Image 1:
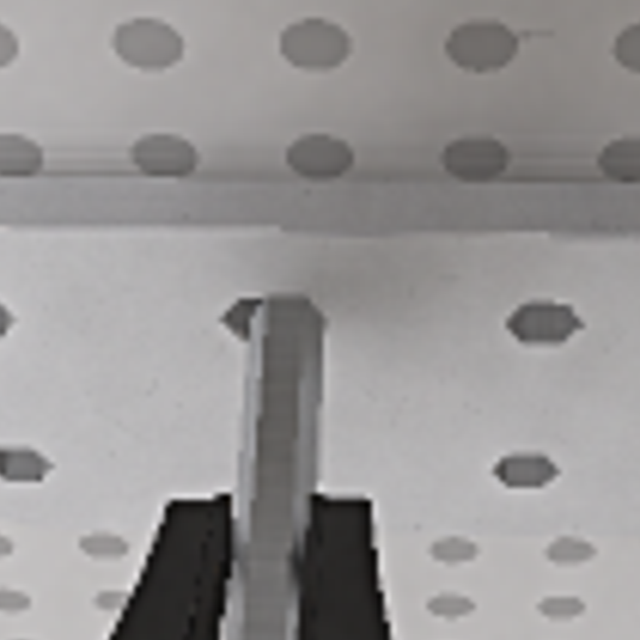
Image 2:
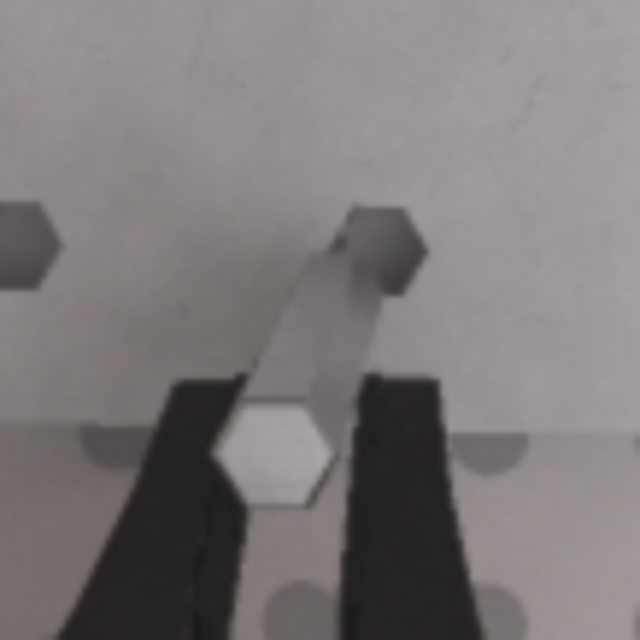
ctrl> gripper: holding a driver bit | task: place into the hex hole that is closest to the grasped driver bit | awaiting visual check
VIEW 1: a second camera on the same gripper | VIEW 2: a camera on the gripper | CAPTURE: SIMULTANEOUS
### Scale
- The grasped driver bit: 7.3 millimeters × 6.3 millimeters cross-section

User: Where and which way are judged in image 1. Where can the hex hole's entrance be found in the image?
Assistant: (259, 320)

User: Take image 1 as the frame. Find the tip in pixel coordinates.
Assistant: (287, 316)

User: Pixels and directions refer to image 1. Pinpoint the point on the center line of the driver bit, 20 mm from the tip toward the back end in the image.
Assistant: (278, 466)

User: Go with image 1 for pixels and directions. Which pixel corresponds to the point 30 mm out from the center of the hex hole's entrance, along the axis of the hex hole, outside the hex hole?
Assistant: (243, 586)

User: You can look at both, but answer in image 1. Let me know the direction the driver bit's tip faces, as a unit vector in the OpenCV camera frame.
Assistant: [0.02, -0.71, 0.70]

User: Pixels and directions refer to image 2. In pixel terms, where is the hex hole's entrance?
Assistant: (377, 251)

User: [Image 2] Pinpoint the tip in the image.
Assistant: (336, 293)

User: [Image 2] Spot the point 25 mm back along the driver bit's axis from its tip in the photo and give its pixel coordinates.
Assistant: (312, 356)

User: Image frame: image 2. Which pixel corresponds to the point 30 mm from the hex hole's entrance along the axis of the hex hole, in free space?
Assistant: (359, 234)

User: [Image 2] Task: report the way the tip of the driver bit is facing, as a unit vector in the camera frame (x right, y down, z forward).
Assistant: [0.03, -0.16, 0.99]

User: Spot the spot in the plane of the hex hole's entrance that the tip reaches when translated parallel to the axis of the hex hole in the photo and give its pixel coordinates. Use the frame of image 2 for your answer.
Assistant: (338, 293)

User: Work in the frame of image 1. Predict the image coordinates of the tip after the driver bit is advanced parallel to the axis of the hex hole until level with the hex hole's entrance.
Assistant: (288, 301)

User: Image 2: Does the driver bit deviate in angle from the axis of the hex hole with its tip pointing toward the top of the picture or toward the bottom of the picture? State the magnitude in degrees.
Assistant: 11° up

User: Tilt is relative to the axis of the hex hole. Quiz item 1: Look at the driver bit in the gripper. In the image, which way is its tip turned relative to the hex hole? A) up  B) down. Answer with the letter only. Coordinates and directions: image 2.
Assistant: A

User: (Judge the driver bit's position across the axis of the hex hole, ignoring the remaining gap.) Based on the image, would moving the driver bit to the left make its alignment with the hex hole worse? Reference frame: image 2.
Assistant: Yes

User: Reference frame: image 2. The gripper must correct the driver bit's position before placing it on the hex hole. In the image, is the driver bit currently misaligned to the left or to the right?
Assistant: To the left

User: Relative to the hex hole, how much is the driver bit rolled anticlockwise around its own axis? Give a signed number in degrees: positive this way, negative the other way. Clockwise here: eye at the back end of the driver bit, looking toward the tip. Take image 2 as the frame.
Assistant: 1

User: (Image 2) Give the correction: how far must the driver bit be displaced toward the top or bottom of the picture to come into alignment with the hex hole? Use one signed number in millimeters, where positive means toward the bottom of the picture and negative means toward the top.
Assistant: -3.2 mm

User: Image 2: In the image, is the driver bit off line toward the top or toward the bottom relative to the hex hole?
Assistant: Toward the bottom

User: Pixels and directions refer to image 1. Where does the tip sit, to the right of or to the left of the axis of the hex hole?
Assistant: Right

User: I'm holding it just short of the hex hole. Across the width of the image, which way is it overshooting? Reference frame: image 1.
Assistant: To the right.

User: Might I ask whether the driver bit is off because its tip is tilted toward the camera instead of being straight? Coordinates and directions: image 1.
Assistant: No
